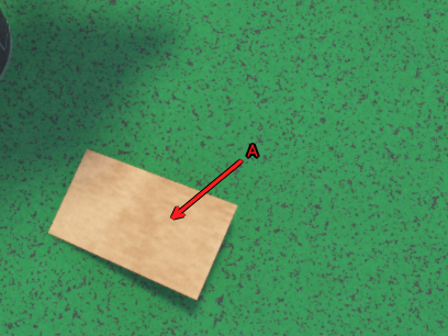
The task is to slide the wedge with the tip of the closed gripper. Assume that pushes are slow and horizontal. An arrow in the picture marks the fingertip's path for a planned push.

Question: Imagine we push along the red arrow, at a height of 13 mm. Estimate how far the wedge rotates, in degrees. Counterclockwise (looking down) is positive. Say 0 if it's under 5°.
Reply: 0
